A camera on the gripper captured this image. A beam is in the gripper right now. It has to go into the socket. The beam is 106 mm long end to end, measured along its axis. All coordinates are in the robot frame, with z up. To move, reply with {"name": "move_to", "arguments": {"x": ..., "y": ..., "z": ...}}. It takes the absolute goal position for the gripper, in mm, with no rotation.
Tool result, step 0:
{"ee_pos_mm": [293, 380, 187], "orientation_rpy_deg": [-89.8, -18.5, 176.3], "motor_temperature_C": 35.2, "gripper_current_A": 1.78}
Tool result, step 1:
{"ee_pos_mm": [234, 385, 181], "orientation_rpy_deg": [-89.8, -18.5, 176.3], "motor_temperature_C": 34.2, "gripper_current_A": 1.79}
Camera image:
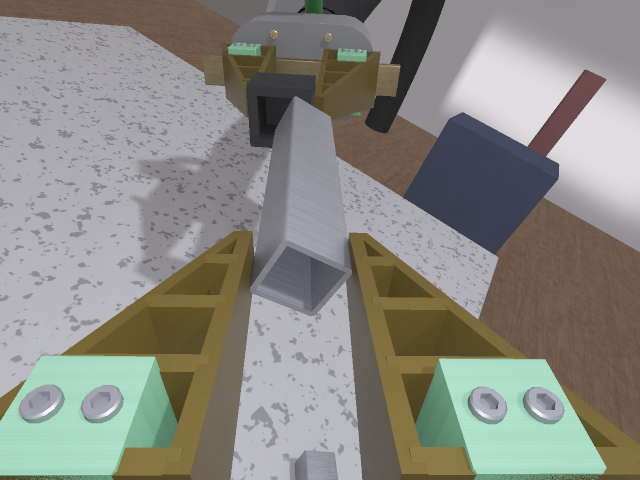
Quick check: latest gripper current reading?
1.79 A

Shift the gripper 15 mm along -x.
{"name": "move_to", "arguments": {"x": 219, "y": 385, "z": 181}}

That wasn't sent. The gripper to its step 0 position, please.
{"name": "move_to", "arguments": {"x": 293, "y": 380, "z": 187}}
